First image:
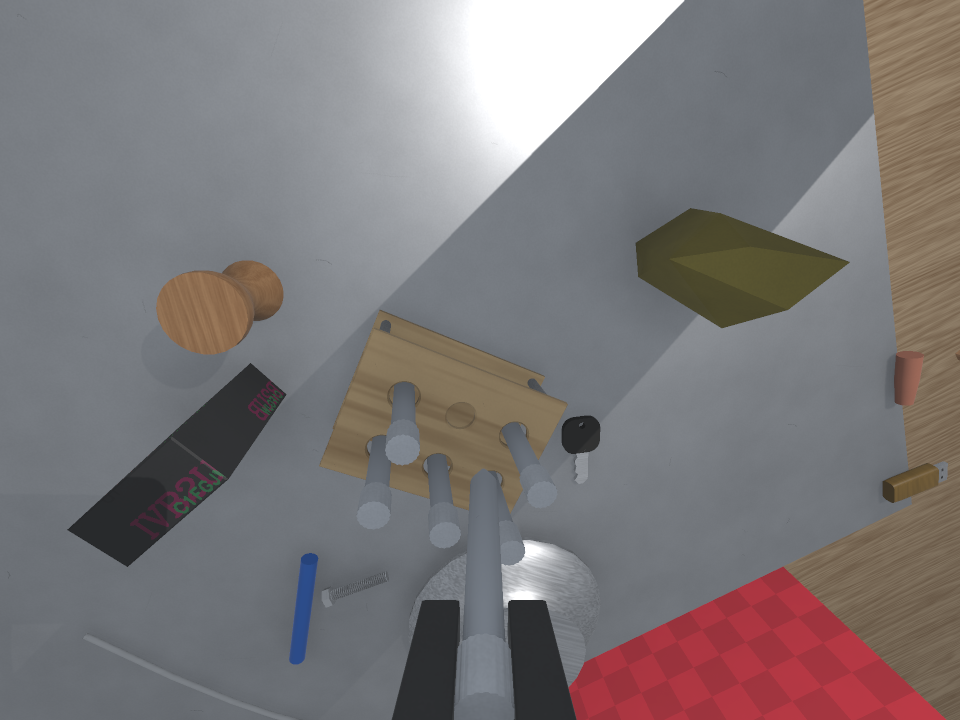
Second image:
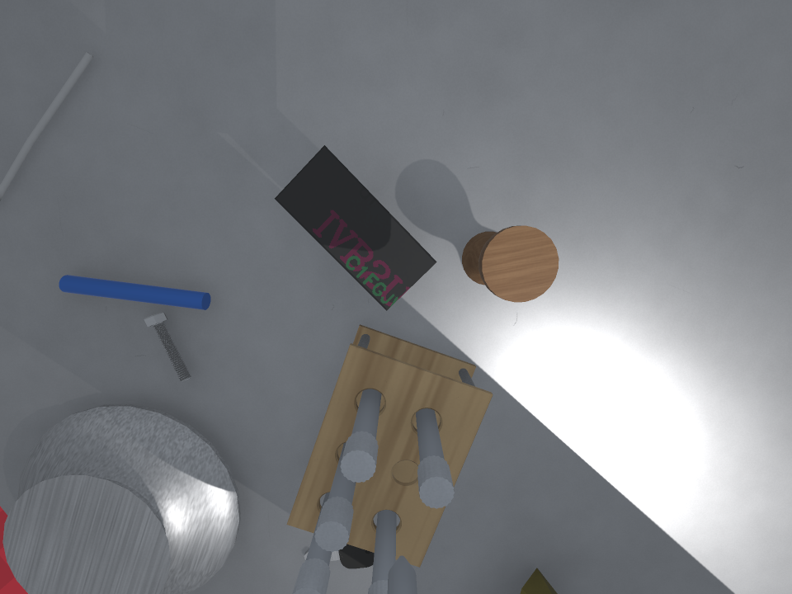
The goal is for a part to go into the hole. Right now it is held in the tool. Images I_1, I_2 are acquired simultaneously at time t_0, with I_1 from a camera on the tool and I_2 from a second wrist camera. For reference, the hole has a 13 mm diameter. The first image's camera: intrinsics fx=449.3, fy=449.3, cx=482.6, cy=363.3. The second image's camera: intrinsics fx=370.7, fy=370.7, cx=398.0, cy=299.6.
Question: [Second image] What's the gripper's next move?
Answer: Tilt the part's tail end 9 deg away from the camera, pivoting on its tip. Move the part 2.2 mm right and 3.7 mm towards the camera. Then slide it straight in.
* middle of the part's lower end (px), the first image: [483, 471]
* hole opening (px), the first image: [461, 416]
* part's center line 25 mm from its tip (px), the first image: [483, 513]
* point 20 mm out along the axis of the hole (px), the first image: [466, 437]
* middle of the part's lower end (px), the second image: [401, 558]
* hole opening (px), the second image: [406, 474]
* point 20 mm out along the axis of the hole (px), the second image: [406, 504]
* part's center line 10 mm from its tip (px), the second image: [402, 580]
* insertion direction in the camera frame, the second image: [0.01, -0.16, 0.99]
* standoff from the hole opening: 42.4 mm
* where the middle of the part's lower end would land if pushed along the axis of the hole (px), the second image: [401, 481]
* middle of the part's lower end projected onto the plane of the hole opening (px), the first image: [468, 421]
